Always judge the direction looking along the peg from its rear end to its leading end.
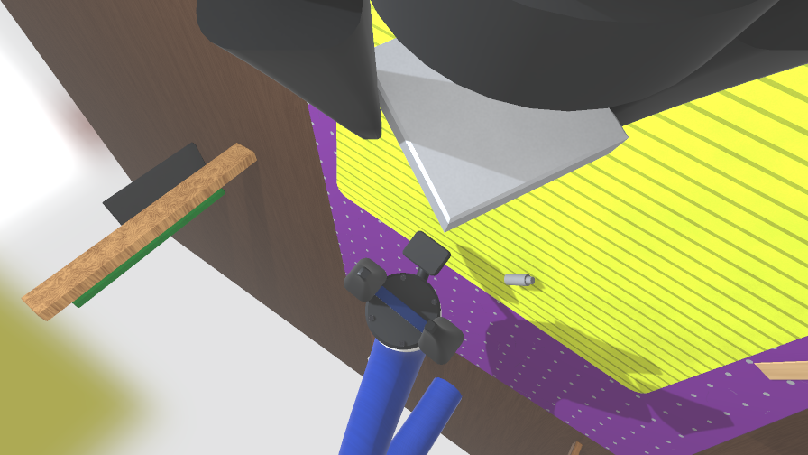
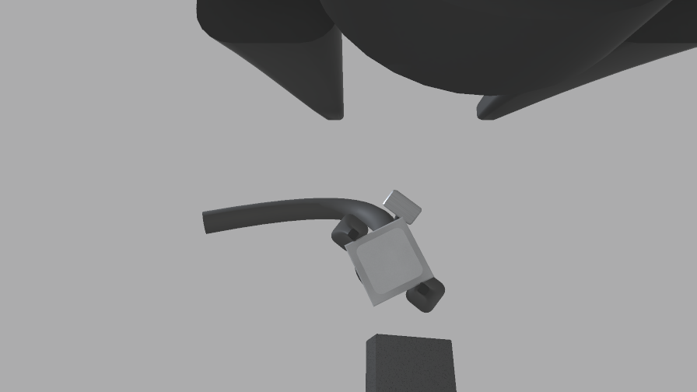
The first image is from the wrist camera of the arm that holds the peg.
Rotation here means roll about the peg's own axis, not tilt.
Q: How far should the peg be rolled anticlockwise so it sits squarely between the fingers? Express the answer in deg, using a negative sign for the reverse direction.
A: -26
